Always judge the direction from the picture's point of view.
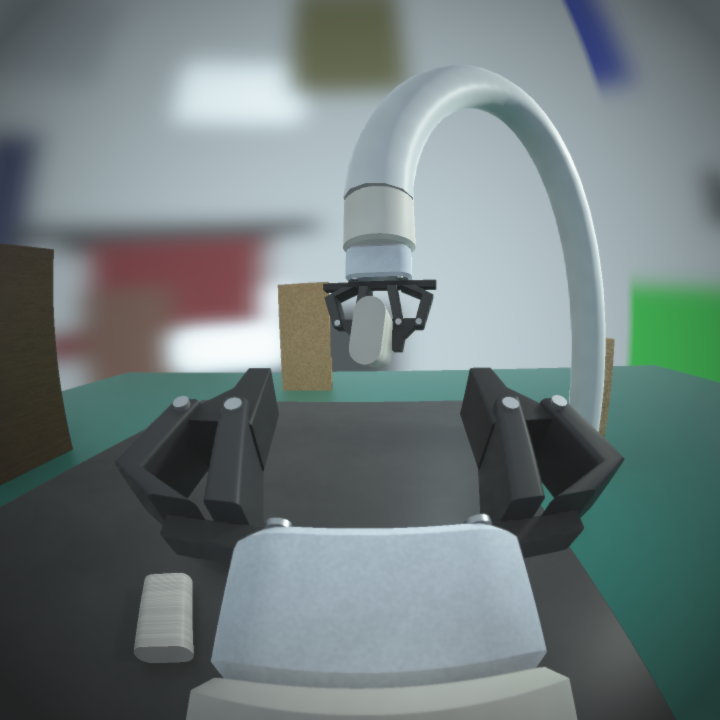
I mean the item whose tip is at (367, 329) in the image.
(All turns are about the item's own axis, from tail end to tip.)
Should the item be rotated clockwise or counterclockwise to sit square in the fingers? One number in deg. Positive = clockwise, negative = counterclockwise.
-7.3
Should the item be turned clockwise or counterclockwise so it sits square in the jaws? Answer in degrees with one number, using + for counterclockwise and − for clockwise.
7.3
